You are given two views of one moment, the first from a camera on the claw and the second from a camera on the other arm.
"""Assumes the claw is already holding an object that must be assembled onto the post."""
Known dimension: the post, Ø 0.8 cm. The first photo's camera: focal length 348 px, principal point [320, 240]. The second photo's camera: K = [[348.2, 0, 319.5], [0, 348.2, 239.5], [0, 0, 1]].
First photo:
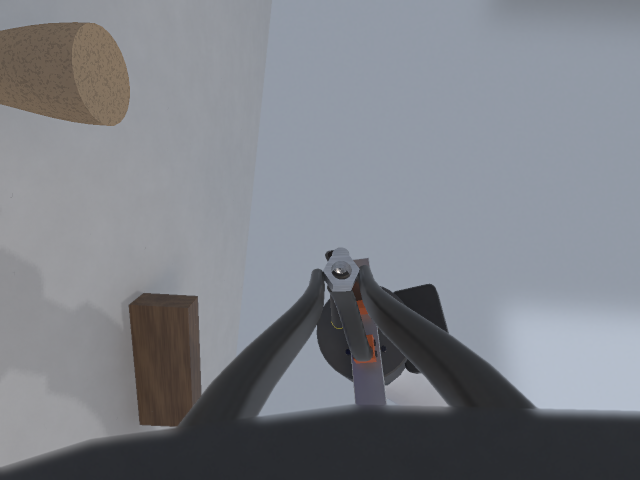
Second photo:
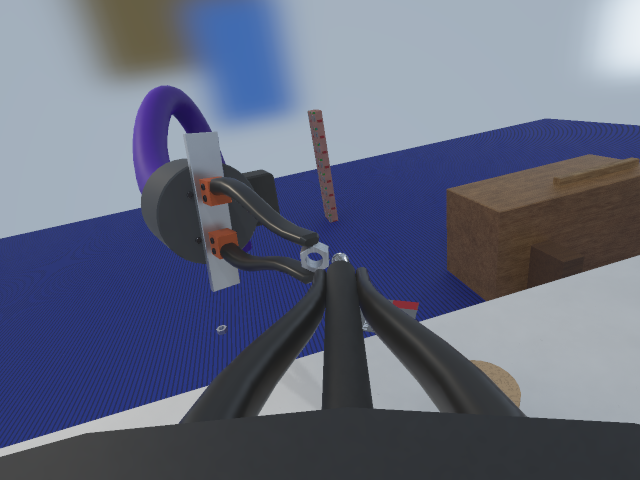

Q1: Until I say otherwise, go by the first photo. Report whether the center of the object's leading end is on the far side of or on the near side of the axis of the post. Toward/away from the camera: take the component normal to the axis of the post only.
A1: near side
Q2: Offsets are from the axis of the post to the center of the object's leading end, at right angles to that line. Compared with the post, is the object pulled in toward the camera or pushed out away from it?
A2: Pulled in
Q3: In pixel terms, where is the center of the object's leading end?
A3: [340, 277]
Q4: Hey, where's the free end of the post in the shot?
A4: [340, 254]
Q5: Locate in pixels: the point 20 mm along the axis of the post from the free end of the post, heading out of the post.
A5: [341, 233]
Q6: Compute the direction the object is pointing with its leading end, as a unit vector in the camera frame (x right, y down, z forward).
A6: [-0.03, 0.50, 0.87]
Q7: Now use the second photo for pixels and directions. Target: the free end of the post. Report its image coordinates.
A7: [340, 260]
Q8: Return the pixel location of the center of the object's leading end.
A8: [314, 260]
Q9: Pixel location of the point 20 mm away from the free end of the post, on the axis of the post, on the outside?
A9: [339, 244]
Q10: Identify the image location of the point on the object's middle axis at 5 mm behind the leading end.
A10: [315, 255]
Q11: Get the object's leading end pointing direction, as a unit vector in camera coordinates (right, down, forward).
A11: [-0.07, 0.43, -0.90]
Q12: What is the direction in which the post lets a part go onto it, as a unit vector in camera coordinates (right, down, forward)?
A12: [-0.03, 0.36, -0.93]
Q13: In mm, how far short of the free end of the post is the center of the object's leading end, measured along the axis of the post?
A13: 4.1 mm
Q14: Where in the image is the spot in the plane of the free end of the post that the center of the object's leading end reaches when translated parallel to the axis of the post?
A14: [313, 263]
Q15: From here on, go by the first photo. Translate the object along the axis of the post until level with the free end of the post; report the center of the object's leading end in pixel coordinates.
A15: [340, 280]
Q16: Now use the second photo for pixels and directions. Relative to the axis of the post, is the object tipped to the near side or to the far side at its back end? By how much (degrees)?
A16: 5° to the near side
